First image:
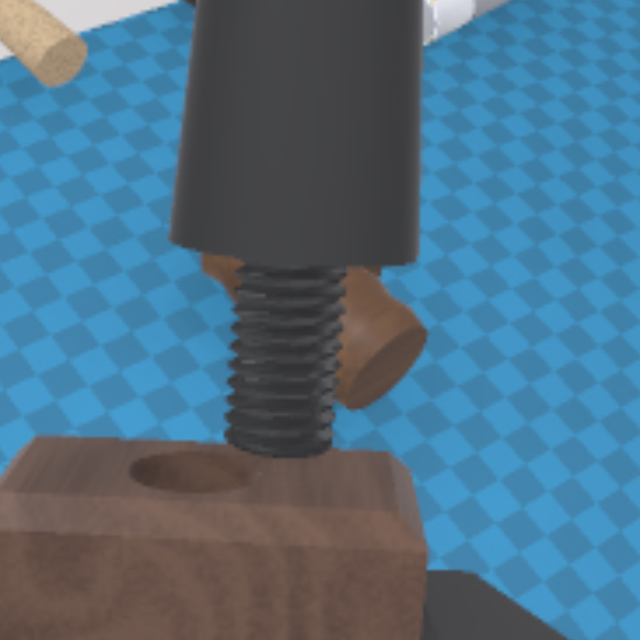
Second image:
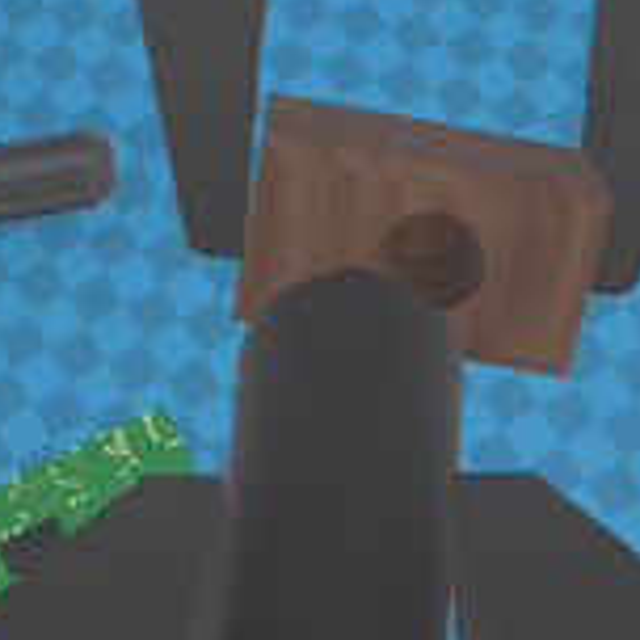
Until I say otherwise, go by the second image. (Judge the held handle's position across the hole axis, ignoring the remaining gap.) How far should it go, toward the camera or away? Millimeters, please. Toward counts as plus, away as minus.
+4 mm

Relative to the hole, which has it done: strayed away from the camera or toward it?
away

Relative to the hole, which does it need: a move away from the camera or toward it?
toward

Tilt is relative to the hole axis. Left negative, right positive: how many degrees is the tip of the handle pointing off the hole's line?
2°

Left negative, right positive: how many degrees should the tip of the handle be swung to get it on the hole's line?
-2°

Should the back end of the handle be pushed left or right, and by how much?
Right, 2°

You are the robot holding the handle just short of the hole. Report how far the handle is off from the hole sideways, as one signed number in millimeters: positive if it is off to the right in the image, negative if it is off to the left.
-8 mm
